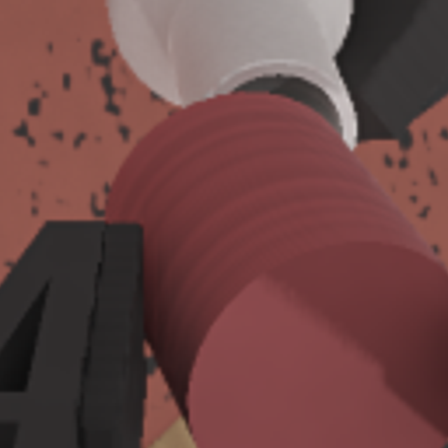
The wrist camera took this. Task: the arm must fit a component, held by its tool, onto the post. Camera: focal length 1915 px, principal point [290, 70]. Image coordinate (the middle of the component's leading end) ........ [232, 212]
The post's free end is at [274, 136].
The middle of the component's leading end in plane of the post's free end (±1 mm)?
no

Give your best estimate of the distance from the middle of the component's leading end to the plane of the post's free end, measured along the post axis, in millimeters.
11.3 mm

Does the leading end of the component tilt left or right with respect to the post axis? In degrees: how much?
left, 9 deg

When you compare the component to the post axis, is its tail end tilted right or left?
right

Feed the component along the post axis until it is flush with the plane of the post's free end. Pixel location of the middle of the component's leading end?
[215, 143]

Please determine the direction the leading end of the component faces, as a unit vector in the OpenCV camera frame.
[-0.30, -0.37, 0.88]

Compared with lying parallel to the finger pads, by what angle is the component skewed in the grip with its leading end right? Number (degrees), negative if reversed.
-17

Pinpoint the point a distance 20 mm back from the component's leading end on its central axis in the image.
[317, 347]
